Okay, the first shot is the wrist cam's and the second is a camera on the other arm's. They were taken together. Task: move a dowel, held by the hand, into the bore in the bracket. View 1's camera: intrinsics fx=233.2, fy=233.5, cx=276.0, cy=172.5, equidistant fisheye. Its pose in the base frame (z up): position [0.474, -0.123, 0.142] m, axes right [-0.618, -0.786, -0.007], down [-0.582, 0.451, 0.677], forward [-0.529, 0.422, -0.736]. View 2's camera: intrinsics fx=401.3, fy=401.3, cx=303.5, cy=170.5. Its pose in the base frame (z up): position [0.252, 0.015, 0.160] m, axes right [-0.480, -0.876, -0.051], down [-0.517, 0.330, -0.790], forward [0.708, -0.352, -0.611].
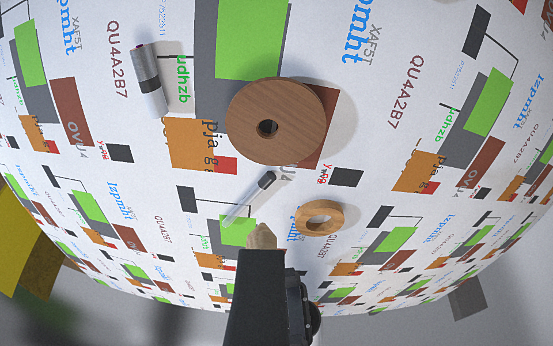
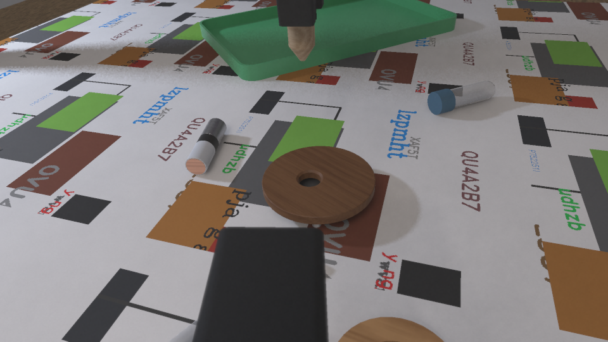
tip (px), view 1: (262, 224)
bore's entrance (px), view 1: (268, 129)
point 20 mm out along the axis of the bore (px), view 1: (267, 147)
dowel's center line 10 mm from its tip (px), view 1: (261, 244)
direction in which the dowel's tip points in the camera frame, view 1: [0.01, -0.68, 0.74]
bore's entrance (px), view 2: (309, 178)
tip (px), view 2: (302, 60)
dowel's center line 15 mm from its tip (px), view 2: (301, 28)
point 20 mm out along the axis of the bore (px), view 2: (308, 149)
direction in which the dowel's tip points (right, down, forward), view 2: [0.05, 0.79, 0.61]
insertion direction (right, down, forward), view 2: [0.05, 0.79, 0.61]
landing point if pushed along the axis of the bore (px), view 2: (309, 179)
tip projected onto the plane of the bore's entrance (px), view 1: (268, 130)
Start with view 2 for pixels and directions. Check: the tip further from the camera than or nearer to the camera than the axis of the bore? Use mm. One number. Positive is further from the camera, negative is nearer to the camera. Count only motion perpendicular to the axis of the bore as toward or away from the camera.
-1.0
